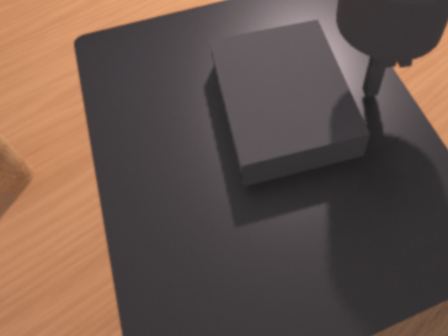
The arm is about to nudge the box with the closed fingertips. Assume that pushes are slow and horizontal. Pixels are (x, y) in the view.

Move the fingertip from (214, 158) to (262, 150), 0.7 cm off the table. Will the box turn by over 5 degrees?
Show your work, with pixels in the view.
In the view, it goes mostly right.
The center of mass is at (284, 96). Projected to the push's height, it's at (283, 103).
The push's line passes below the center of mass.
Pushing right, below the center of mass, turns it counterclockwise.
Answer: Yes
